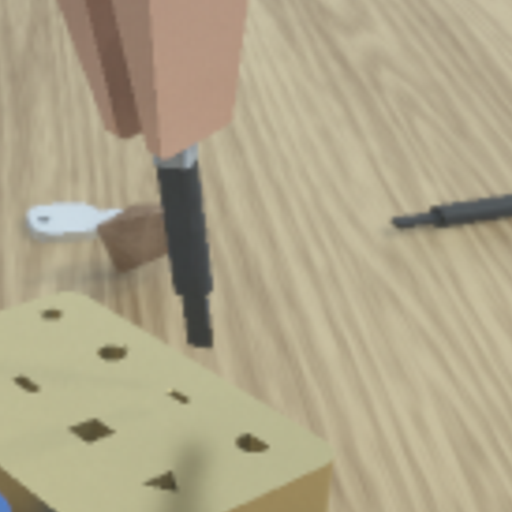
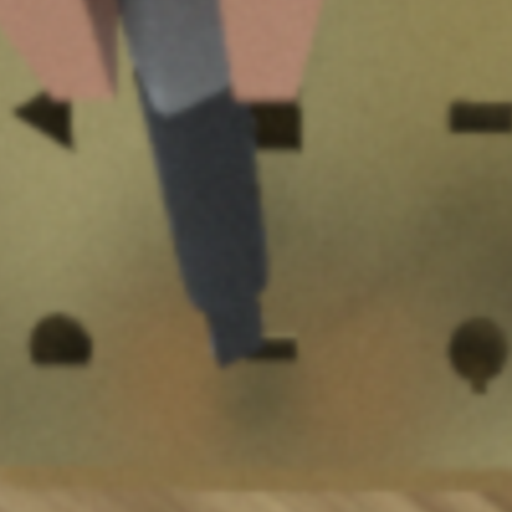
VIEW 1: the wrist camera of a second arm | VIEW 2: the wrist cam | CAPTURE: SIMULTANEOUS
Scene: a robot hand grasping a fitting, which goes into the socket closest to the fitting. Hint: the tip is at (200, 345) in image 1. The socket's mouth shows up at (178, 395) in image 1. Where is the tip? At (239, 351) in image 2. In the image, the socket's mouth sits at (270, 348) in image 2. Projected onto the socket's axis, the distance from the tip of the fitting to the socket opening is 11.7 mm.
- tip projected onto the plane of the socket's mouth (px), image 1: (198, 396)
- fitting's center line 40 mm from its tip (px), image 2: (190, 74)
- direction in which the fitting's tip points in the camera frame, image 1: [0.14, 0.73, 0.67]
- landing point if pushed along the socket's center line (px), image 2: (246, 379)
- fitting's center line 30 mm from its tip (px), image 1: (183, 215)
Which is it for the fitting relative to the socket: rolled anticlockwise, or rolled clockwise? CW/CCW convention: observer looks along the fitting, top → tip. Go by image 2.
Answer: anticlockwise
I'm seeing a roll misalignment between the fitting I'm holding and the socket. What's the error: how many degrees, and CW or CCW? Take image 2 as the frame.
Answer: 27° CCW
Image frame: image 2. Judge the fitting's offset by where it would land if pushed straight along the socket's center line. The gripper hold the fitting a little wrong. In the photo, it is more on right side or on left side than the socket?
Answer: Left side
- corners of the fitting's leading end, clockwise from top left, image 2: (213, 356), (259, 333), (266, 346), (220, 370)
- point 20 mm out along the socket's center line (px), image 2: (261, 293)
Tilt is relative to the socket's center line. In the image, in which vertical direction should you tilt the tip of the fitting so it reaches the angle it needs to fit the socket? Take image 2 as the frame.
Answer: Up
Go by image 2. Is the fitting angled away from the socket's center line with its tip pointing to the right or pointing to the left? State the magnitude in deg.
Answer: right, 1°
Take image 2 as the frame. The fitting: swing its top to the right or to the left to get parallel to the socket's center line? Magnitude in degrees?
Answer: right, 1°
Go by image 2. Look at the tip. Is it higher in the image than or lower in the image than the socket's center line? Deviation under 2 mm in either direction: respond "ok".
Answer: lower
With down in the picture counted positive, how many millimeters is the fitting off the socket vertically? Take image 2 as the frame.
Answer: 3 mm
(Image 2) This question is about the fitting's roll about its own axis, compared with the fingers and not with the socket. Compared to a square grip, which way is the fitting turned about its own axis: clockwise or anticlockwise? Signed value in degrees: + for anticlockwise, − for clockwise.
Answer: 27
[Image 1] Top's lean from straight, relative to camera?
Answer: 9° toward the camera.
